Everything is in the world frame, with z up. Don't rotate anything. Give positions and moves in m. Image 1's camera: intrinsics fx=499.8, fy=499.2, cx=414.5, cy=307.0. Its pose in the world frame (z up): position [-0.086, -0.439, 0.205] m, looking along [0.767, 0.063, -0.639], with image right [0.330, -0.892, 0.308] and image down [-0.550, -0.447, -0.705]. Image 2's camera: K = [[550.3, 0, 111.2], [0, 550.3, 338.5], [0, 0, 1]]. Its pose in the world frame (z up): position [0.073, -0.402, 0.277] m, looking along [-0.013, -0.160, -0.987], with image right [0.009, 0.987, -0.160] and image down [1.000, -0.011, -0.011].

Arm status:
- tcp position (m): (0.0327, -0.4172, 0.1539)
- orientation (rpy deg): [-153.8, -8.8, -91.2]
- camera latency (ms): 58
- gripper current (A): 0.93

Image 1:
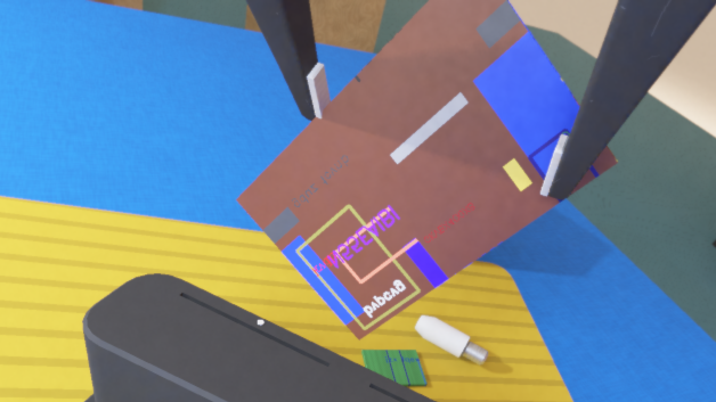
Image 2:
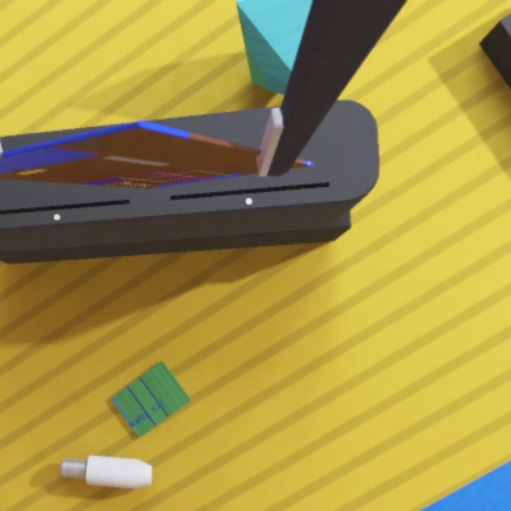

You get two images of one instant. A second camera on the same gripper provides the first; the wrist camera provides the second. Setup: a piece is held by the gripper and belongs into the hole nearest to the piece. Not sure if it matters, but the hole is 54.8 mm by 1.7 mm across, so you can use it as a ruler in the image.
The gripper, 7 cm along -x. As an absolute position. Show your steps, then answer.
Now at (0.0327, -0.4172, 0.1539)
Move by (-0.0700, 0.0000, 0.0000)
x: 0.0327 - 0.0700 = -0.0373
y: -0.4172 + 0.0000 = -0.4172
z: 0.1539 + 0.0000 = 0.1539
Answer: (-0.0373, -0.4172, 0.1539)
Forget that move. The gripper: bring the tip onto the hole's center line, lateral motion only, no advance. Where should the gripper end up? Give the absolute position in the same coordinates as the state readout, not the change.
(0.0296, -0.4073, 0.1539)
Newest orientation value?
[-153.8, -8.8, -91.2]
